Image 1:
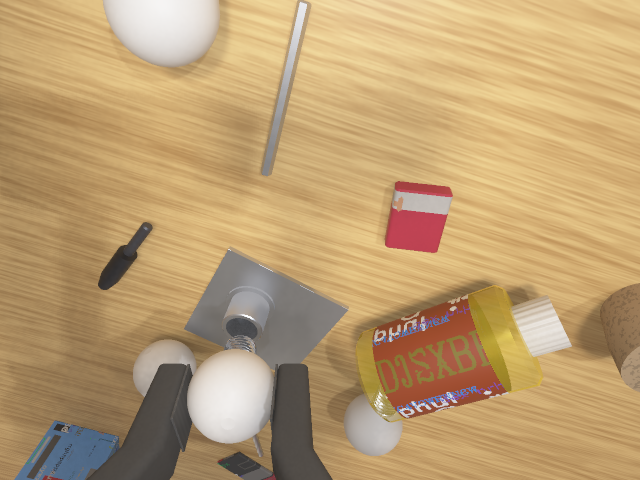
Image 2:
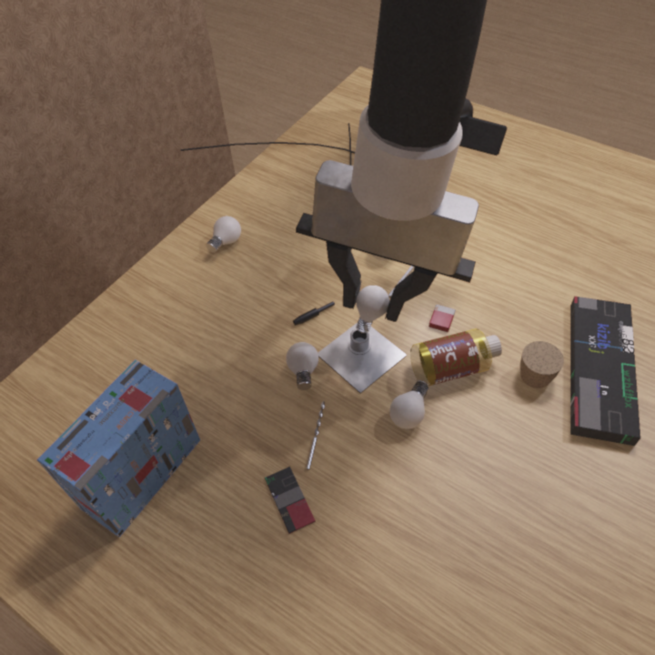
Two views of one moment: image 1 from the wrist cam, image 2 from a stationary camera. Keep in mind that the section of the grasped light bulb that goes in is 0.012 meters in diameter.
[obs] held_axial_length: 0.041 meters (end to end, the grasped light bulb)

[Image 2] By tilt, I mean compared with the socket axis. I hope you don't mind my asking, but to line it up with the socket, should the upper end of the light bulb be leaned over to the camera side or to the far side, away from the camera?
Camera side
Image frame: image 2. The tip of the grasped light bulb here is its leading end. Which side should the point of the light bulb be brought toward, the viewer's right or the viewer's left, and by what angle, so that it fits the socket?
The viewer's right, 17°
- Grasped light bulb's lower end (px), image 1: (240, 349)
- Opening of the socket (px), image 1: (241, 329)
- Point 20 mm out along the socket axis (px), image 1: (226, 372)
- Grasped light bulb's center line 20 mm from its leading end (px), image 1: (235, 380)
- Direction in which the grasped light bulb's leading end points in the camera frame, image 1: [-0.10, -0.25, 0.96]
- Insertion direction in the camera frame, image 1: [0.12, -0.57, 0.81]
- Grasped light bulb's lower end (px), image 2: (362, 328)
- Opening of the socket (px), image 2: (359, 335)
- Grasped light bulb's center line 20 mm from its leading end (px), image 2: (369, 309)
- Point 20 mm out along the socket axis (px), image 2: (359, 320)
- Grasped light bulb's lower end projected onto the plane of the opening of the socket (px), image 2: (362, 335)
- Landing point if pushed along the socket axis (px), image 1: (247, 329)
